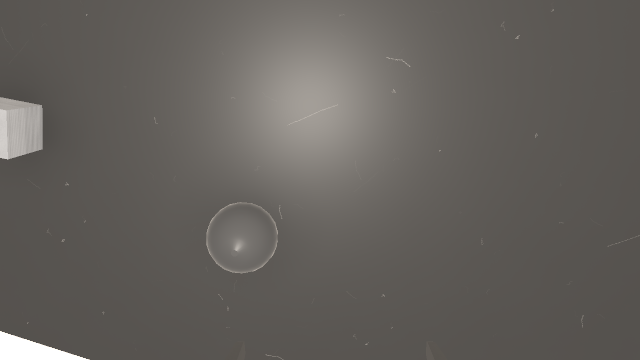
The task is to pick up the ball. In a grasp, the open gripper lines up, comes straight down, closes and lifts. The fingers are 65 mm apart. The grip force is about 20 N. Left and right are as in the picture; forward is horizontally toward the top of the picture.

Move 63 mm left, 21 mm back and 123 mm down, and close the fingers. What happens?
It's held firmly, and lifts cleanly.

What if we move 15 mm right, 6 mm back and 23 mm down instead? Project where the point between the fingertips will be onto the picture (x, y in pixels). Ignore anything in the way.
(369, 321)

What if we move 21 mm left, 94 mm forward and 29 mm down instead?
(278, 73)
